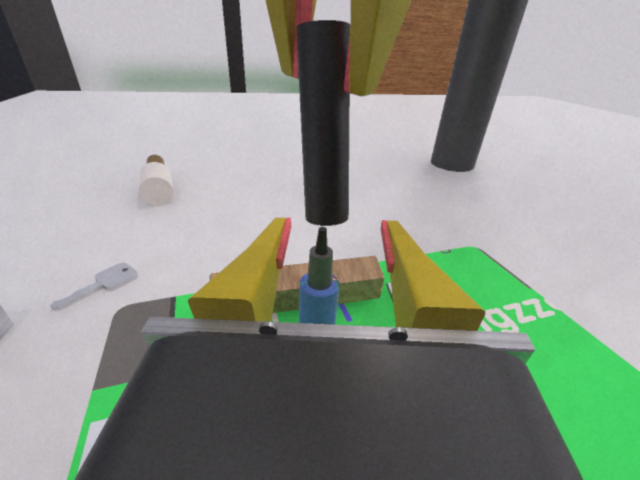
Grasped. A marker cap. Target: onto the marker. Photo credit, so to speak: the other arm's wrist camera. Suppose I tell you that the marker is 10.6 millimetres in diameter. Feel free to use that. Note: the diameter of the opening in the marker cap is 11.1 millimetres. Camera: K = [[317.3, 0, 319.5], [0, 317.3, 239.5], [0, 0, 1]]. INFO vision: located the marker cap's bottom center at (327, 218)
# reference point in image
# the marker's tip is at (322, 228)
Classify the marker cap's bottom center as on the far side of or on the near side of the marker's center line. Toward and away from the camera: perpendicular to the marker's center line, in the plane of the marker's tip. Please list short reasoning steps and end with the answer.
Bottom at (327, 218), marker at (322, 228)
Gap along the axis ≈ 9.5 mm
Pushed straight on, it lands at (325, 241)
Its miss has a component of 12.8 px to the near side
Scale that way ≈ 1.43 px/mm
Offset = 12.8 / 1.43 = 9.0 mm
Final answer: Near side
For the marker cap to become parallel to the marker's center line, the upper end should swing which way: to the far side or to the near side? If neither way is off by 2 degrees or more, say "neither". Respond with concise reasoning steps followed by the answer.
If it were straight, the marker cap would be seen about 61° from end-on
It's seen about 71° from end-on
Its upper end leans 71 - 61 = 10° to the far side, so its bottom points to the near side
Final answer: Near side
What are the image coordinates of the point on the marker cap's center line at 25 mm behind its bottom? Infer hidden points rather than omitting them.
(325, 142)
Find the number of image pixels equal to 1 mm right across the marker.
2.6
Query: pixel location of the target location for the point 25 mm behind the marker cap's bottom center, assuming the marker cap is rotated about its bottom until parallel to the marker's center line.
(331, 145)
